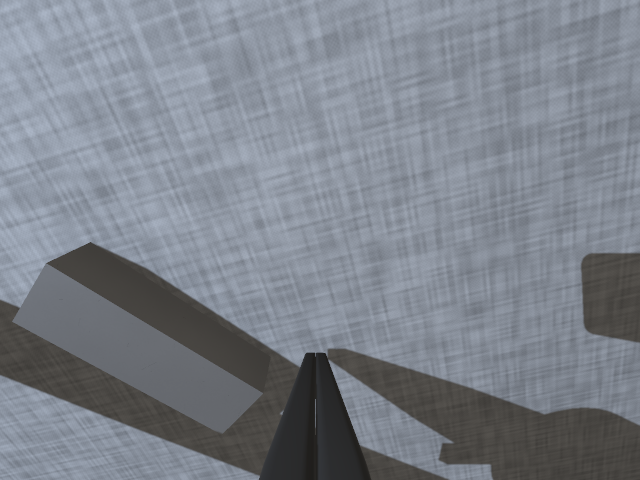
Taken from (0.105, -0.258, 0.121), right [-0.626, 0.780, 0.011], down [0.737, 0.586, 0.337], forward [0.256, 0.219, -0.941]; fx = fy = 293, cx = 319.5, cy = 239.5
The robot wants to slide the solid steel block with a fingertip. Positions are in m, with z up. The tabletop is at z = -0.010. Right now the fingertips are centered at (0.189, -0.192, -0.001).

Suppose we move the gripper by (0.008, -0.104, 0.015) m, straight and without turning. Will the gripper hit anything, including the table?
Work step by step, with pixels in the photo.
Path of the gripper's tip: (315, 356) to (97, 265)
Height above the table: 0.009 m to 0.024 m
Nothing is in the way.
Answer: No

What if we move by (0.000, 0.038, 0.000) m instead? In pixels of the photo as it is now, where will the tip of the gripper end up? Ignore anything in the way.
(369, 391)

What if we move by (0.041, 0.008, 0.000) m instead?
(280, 410)

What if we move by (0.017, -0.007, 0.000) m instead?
(284, 370)

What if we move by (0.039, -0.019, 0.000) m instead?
(242, 385)

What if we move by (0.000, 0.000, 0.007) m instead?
(315, 365)
